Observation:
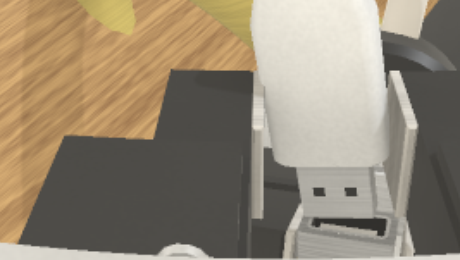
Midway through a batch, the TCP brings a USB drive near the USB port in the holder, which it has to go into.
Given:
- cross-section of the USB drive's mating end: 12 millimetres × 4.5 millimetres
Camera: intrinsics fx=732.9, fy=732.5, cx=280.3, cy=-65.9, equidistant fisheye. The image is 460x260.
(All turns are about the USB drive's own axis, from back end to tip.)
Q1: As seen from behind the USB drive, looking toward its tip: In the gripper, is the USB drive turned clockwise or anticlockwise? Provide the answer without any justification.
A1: Clockwise
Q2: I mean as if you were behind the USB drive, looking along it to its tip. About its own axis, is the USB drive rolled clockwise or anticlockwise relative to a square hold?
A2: Clockwise
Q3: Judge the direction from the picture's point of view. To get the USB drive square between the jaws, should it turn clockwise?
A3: No
